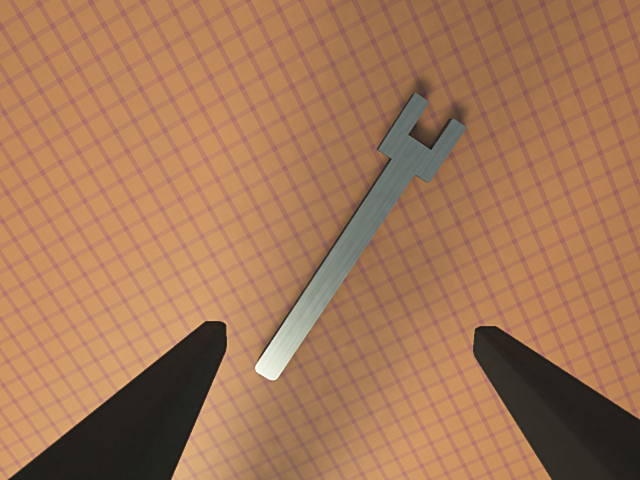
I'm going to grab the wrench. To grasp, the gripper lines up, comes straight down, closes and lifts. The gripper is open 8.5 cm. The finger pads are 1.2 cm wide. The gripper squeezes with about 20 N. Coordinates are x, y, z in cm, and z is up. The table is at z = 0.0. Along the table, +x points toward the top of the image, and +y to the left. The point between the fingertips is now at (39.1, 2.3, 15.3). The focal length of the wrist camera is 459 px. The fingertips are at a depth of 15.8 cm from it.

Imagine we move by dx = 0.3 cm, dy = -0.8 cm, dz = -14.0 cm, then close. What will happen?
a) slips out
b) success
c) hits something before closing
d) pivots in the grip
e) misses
e

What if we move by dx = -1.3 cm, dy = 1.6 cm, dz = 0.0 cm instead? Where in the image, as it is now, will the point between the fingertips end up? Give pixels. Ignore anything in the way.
(305, 373)

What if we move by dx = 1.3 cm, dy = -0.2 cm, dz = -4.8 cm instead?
(349, 263)
